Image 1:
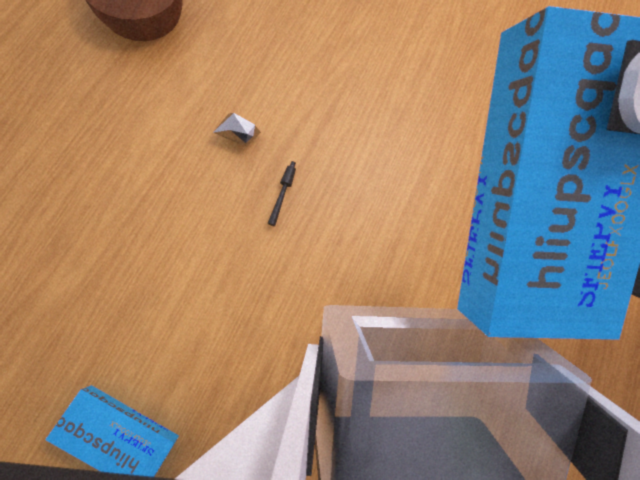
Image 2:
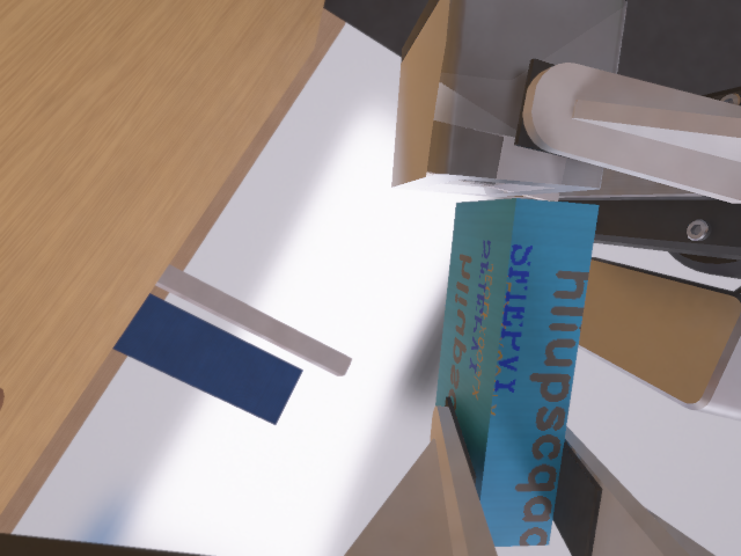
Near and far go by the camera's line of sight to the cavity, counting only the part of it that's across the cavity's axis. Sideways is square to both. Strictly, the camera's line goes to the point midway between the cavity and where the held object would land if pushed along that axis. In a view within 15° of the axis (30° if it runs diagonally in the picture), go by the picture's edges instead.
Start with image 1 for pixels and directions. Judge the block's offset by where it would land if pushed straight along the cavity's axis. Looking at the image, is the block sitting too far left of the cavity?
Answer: No
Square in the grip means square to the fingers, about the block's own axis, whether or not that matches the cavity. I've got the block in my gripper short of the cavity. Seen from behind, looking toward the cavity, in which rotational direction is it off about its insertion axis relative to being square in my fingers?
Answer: Clockwise
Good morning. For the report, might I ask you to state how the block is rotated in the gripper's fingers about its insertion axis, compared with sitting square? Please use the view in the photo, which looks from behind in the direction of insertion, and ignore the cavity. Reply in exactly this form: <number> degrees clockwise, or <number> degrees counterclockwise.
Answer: 10.4 degrees clockwise
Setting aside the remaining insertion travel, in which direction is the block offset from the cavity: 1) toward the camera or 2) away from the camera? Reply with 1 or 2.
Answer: 2
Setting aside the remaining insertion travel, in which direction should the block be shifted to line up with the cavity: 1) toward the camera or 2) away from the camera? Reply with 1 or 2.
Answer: 1
